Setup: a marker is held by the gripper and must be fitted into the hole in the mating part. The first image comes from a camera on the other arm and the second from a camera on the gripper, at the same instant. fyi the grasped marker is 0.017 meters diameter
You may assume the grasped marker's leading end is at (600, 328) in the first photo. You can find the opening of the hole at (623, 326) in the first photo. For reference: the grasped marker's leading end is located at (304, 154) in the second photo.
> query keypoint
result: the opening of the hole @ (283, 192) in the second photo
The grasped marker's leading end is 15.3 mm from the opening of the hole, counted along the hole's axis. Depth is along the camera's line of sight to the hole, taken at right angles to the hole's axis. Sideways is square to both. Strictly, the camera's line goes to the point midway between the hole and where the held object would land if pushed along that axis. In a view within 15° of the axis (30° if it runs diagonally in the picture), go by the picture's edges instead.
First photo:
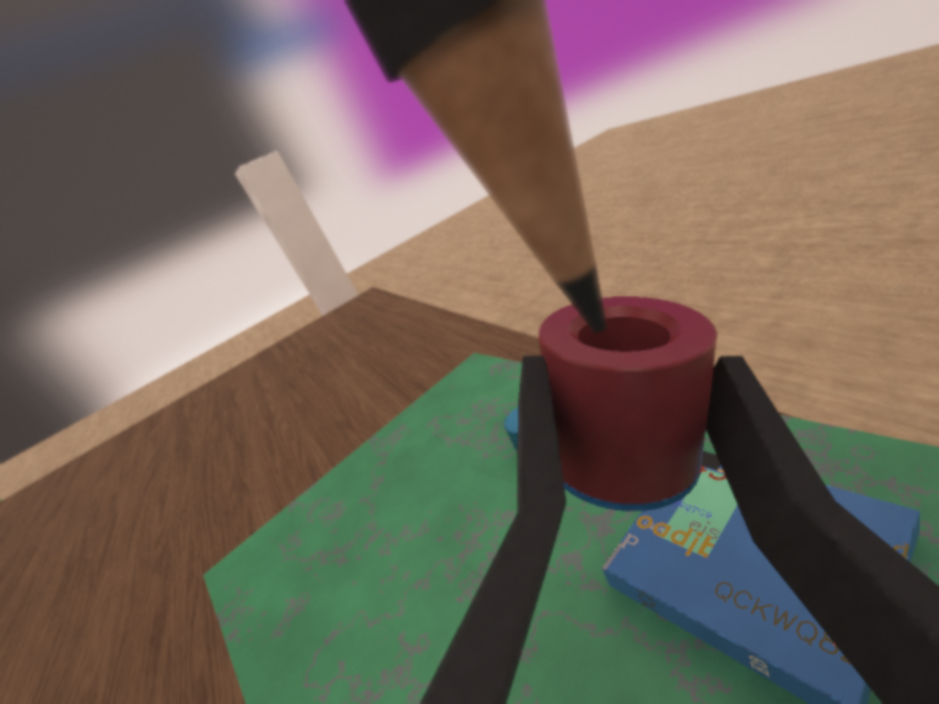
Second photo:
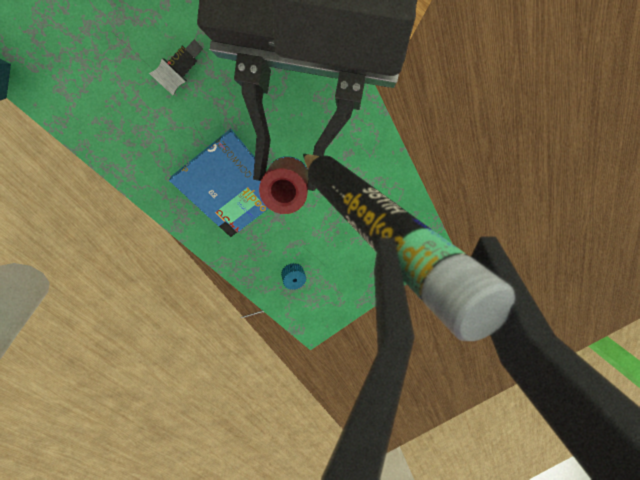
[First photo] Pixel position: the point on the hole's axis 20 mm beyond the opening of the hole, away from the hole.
(625, 223)
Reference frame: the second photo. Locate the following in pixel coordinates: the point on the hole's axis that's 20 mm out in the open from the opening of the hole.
(279, 203)
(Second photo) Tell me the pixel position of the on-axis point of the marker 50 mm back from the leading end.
(335, 182)
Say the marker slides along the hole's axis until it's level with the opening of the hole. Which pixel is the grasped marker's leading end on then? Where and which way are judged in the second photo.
(305, 148)
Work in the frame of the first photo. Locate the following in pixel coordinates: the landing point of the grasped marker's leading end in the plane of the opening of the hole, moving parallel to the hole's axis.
(600, 431)
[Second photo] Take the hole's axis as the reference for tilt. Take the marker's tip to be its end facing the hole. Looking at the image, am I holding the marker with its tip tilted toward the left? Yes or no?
Yes
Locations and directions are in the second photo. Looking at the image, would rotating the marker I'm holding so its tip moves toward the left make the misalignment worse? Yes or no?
Yes
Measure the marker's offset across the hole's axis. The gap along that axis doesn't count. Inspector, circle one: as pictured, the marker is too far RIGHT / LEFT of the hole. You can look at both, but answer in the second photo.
Right
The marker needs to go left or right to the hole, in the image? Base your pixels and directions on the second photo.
Left
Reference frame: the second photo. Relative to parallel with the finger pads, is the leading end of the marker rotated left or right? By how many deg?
left, 21°
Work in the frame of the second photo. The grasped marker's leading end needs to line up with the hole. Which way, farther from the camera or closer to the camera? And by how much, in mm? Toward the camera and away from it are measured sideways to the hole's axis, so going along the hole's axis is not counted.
farther, 33.3 mm
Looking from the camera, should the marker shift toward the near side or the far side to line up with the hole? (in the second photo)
Far side
